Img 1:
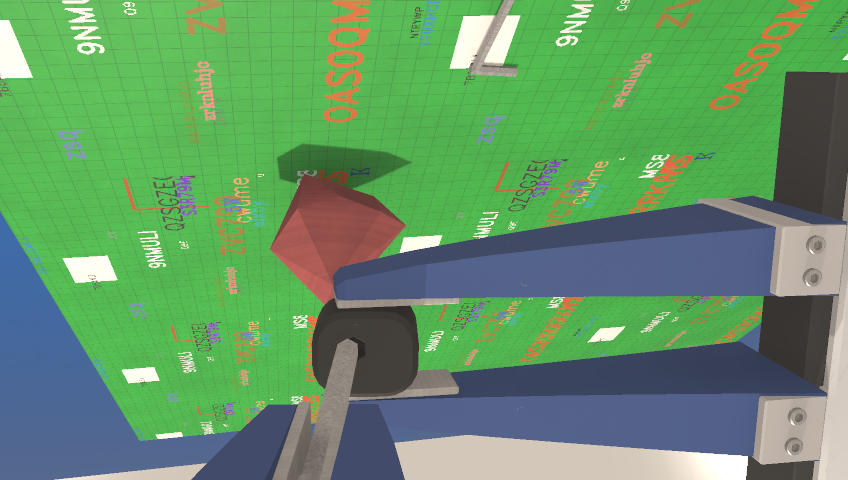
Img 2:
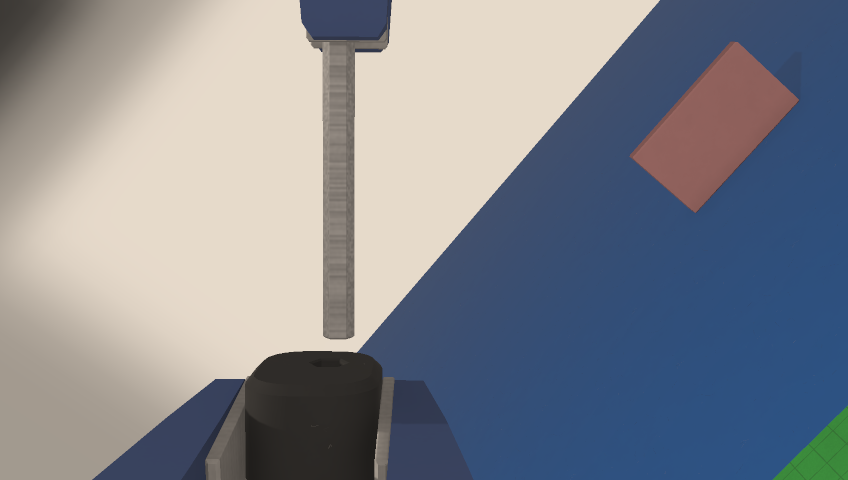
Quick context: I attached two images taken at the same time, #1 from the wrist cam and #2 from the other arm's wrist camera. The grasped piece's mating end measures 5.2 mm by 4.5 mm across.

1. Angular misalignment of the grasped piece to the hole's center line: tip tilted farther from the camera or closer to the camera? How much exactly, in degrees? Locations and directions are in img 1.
0.4° closer
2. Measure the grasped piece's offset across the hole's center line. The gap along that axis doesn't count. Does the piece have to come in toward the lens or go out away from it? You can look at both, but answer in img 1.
out
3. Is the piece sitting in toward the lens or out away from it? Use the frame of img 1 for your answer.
in
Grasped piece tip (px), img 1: [347, 348]
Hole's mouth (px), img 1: [353, 349]
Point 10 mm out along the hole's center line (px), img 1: [351, 364]
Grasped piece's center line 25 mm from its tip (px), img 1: [337, 391]
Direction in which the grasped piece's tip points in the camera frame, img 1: [-0.01, -0.21, 0.98]
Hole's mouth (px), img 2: [329, 362]
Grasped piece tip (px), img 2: [338, 337]
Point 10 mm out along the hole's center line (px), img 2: [328, 302]
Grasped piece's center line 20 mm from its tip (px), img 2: [338, 217]
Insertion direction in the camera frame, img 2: [-0.01, 1.00, 0.09]
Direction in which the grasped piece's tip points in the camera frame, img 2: [-0.01, 1.00, 0.06]
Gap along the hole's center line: 4 mm
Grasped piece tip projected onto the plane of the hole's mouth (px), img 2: [338, 361]
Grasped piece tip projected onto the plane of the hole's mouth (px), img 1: [348, 343]
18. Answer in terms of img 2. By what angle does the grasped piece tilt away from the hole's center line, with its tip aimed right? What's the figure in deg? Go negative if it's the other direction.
0.0
